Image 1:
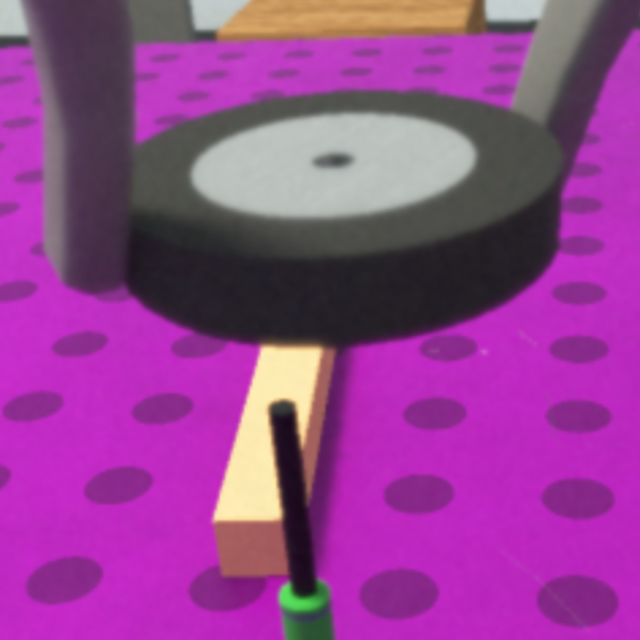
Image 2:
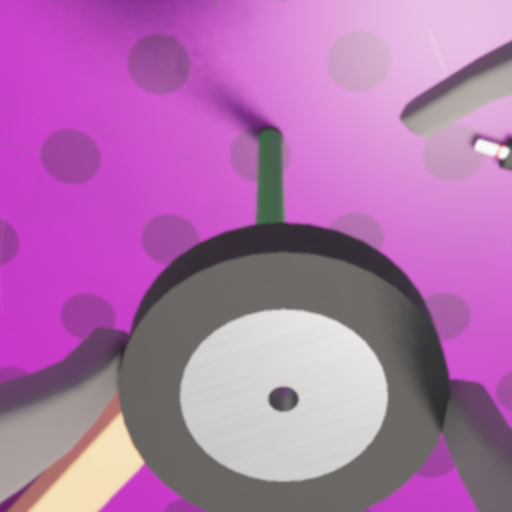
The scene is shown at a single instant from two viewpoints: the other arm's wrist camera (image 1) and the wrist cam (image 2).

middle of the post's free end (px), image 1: (281, 406)
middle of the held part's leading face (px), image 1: (340, 246)
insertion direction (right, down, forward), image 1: [0.06, 0.85, 0.53]
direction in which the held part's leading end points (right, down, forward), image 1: [0.06, 0.83, 0.55]
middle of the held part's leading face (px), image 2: (281, 357)
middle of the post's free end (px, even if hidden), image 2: (270, 348)
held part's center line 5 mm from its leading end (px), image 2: (282, 379)
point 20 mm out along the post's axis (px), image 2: (270, 425)
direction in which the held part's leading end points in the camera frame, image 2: [0.03, -0.34, 0.94]
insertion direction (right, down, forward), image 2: [0.04, -0.37, 0.93]
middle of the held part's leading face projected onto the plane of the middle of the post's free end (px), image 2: (279, 257)
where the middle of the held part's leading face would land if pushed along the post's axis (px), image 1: (360, 474)

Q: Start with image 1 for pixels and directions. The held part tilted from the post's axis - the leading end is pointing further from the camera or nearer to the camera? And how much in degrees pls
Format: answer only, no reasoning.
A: further, 1.6 degrees

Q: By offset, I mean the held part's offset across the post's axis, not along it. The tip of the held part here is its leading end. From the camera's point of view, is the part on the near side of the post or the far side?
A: The near side.

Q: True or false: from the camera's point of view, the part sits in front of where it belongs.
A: True

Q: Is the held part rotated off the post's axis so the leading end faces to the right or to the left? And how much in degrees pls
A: left, 0.1 degrees
